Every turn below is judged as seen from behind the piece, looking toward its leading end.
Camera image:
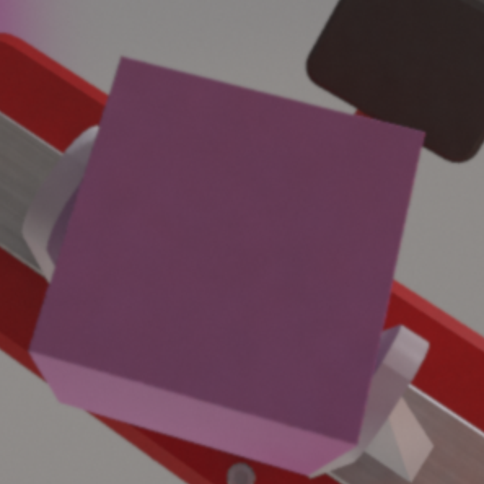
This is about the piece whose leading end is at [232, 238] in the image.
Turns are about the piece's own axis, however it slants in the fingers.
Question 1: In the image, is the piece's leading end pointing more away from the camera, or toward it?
Toward
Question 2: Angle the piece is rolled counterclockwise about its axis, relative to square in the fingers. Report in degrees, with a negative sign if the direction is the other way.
-19
